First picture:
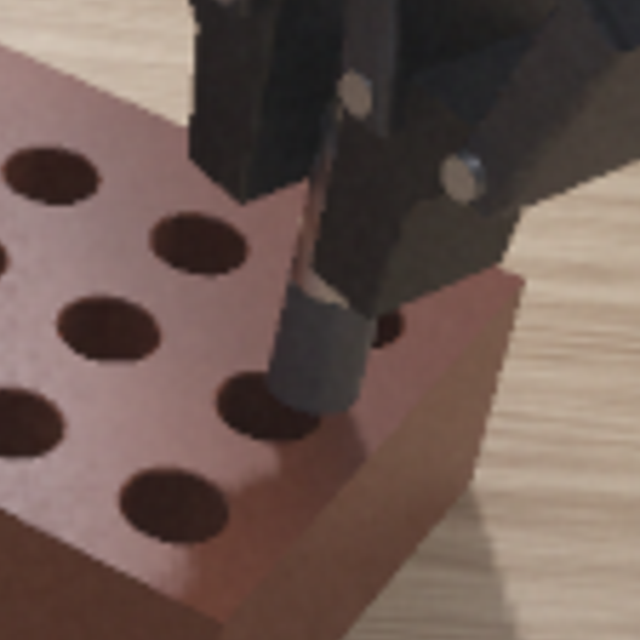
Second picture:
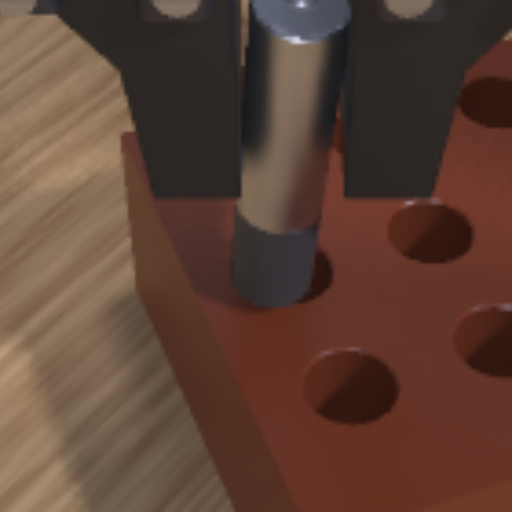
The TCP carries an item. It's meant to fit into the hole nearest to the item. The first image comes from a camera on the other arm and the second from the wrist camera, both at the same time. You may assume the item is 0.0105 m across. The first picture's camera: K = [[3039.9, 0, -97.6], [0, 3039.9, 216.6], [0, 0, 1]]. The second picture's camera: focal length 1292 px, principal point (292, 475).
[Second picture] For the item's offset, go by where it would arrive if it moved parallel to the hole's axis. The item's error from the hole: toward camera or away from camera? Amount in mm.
Toward camera, 4 mm.
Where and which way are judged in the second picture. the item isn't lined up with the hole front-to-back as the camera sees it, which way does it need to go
back, away from the camera
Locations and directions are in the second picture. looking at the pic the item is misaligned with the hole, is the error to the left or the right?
to the left
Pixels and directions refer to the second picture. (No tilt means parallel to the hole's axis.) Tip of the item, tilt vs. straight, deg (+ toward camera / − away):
-4.7°
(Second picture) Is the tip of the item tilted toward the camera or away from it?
away
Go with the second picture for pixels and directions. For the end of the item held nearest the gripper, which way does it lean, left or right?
right
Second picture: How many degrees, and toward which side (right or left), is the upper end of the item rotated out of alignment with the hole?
3.4° to the right
